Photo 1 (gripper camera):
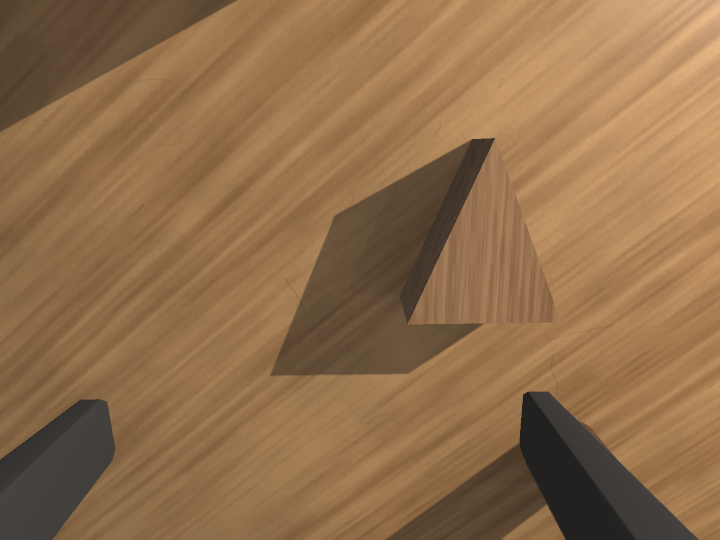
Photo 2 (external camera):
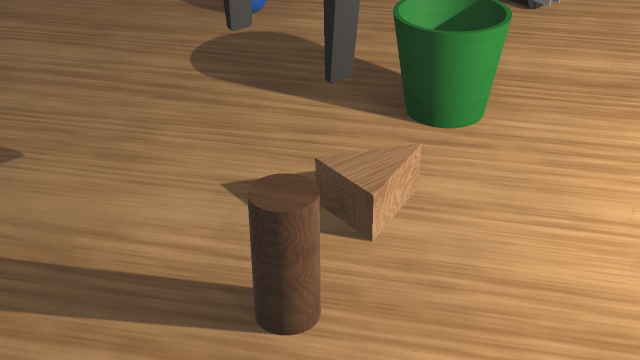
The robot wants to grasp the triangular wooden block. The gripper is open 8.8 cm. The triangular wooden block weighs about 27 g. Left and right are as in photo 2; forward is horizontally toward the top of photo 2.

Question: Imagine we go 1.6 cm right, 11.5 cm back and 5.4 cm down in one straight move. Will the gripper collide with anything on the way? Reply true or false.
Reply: false
